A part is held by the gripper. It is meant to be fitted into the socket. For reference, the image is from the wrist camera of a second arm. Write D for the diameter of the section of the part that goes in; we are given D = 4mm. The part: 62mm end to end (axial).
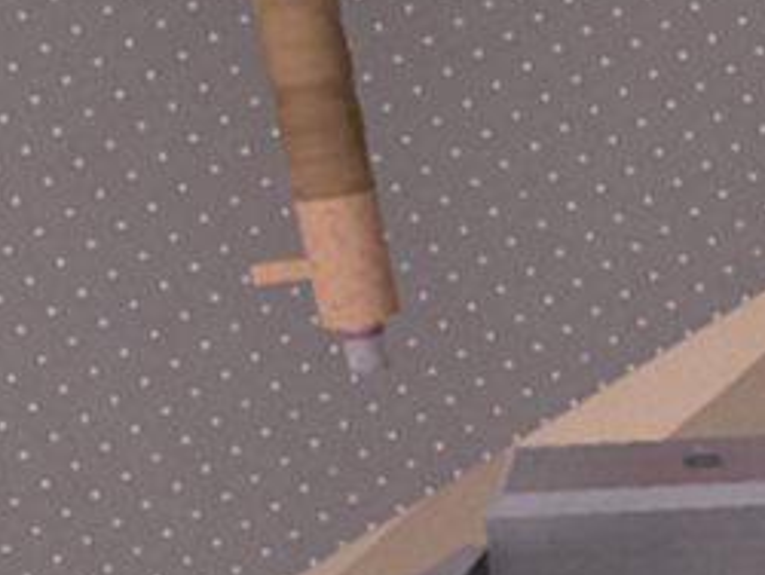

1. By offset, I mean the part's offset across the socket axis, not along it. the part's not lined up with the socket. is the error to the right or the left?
to the left

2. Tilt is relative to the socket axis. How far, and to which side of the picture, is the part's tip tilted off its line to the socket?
4° to the right

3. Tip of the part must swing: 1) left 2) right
1
